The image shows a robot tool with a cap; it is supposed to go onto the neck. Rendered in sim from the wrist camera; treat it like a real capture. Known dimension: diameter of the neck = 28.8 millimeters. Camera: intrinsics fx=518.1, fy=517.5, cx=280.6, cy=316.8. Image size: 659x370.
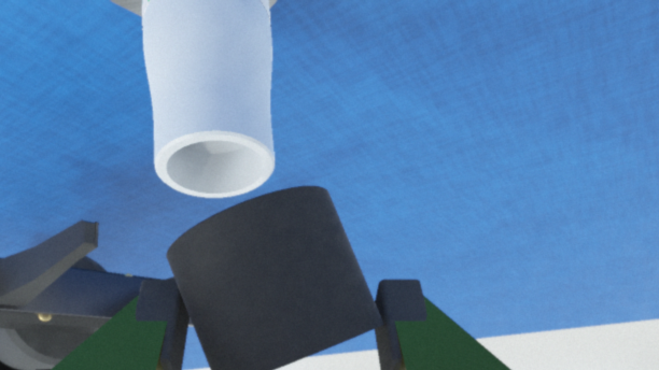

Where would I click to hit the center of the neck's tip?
(215, 169)
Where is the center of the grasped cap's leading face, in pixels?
(248, 226)
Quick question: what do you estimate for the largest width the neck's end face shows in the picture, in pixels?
115
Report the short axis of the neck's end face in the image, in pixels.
62
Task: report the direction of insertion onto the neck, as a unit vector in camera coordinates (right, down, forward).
[-0.08, -0.96, 0.26]
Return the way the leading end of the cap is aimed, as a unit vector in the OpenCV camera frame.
[-0.37, -0.93, 0.07]
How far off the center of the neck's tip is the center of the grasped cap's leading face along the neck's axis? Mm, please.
24.3 mm
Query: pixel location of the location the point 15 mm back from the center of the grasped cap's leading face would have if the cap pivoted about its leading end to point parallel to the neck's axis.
(253, 299)
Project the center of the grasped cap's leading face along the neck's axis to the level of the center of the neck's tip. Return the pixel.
(240, 121)
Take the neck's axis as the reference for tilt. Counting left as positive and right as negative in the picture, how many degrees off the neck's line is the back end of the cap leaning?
-17.8°
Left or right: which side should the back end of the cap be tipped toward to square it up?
Left
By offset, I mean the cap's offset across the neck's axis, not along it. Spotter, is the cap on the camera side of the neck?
Yes
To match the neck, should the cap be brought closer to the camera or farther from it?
Farther
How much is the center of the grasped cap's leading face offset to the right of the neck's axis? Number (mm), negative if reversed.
6.2
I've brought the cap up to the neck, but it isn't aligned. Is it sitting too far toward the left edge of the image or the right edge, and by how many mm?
The right edge, 6.2 mm
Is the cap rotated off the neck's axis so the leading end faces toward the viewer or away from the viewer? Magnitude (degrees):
9.8° toward
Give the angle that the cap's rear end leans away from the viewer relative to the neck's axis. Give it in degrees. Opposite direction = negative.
9.8
